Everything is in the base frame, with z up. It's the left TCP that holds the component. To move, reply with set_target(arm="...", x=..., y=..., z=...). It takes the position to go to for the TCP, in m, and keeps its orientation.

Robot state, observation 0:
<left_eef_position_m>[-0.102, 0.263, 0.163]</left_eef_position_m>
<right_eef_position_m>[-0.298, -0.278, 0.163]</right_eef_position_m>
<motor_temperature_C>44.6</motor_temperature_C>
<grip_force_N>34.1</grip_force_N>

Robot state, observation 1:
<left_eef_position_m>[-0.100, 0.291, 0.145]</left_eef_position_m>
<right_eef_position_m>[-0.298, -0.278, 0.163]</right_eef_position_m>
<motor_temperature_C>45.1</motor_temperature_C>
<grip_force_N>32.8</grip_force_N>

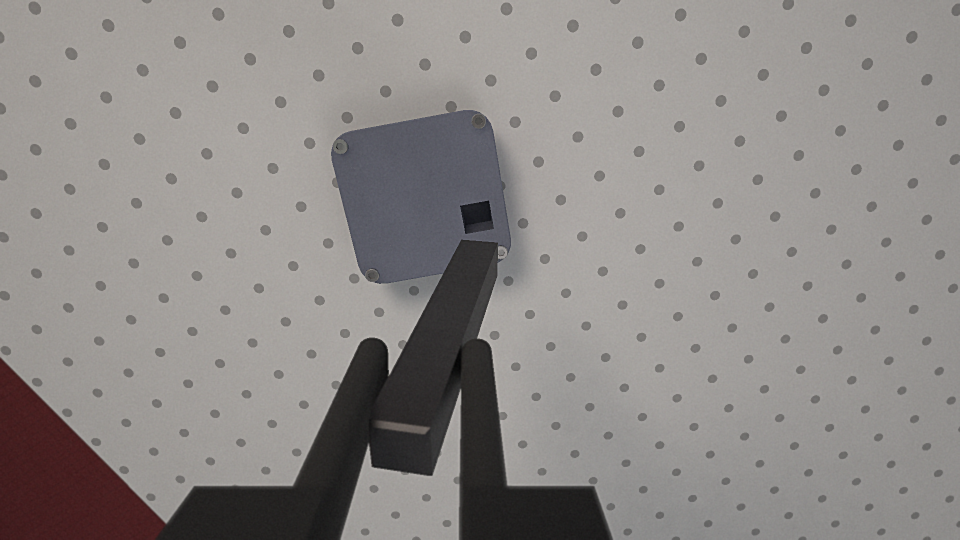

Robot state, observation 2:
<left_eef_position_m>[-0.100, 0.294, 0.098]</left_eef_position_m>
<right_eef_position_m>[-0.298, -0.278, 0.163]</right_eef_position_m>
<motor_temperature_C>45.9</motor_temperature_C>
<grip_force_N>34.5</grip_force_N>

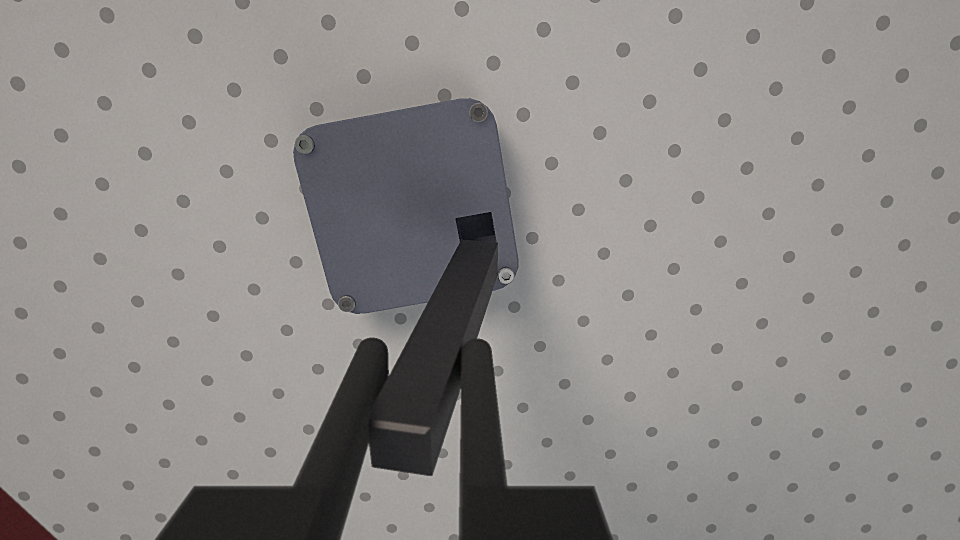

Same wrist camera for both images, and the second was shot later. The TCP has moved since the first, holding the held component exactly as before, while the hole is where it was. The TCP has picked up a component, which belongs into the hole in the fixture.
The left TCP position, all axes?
[-0.100, 0.294, 0.098]
